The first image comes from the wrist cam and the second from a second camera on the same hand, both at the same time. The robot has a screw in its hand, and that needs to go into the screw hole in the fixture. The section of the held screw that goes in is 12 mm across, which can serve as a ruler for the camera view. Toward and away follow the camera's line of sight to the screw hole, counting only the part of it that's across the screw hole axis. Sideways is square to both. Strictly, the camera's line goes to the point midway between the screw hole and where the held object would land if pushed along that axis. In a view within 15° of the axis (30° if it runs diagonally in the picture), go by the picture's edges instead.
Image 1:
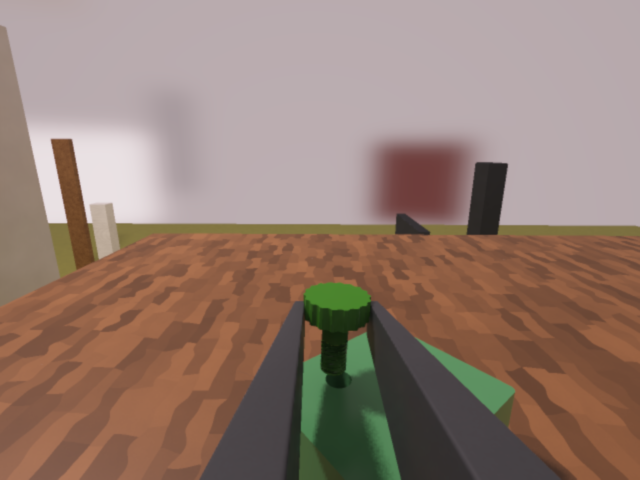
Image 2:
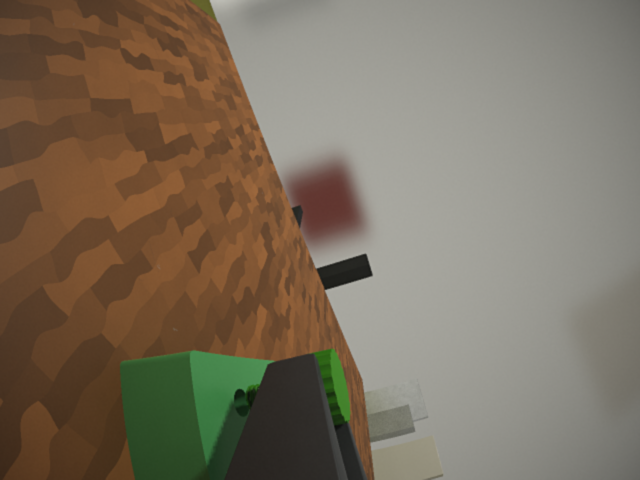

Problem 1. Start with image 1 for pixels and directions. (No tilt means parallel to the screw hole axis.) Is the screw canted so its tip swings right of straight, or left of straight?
Left
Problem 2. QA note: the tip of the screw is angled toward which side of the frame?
Left
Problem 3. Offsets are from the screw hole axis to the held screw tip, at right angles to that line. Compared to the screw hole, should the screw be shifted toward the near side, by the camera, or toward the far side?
Toward the far side, 1.0 mm.
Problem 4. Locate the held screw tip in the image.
(332, 367)
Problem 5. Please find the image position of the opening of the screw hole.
(338, 379)
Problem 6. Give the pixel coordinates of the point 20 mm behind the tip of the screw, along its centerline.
(335, 328)
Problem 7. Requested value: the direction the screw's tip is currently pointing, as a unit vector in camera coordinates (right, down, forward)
[-0.04, 0.97, 0.25]
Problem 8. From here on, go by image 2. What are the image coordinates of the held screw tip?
(252, 399)
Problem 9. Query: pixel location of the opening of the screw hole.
(241, 402)
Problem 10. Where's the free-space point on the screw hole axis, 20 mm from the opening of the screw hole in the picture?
(286, 397)
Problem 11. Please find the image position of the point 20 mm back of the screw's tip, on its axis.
(299, 392)
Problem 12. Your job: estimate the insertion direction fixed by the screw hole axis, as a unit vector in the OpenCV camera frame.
[-0.94, 0.30, 0.14]
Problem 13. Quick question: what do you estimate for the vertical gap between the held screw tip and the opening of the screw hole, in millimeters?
6.6
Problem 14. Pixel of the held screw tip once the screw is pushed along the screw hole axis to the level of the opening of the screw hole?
(238, 400)
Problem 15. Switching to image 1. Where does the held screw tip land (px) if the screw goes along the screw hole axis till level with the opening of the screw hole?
(332, 380)
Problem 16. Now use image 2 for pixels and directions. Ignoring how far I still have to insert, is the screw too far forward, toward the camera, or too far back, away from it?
It's too far forward.
